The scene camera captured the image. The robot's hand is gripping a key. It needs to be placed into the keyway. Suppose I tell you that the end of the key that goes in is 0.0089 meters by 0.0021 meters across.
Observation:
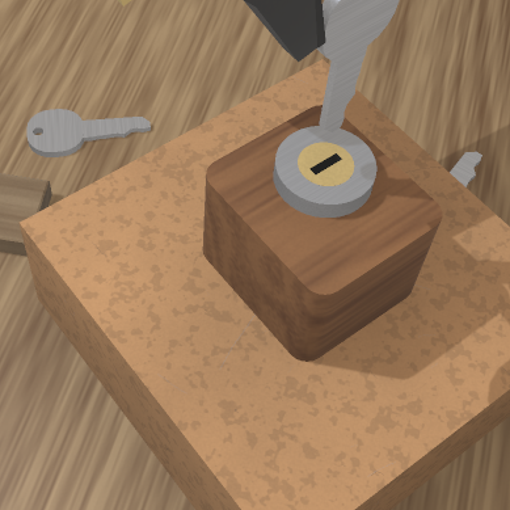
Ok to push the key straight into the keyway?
Yes. It's lined up and straight, so slide it straight in.
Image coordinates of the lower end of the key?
(333, 127)
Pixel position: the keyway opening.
(326, 164)
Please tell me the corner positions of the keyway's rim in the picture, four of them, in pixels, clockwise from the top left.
(309, 169), (336, 153), (342, 159), (315, 175)
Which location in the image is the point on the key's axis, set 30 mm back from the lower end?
(353, 35)
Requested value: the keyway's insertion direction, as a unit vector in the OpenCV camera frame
[-0.03, 0.54, 0.84]
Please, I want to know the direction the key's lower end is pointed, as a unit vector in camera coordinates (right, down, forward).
[-0.03, 0.54, 0.84]
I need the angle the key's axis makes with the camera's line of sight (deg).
42.9°
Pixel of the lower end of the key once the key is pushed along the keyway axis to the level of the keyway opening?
(325, 164)
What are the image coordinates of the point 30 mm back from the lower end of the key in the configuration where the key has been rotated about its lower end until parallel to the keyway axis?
(353, 35)
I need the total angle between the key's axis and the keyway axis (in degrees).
0.2°
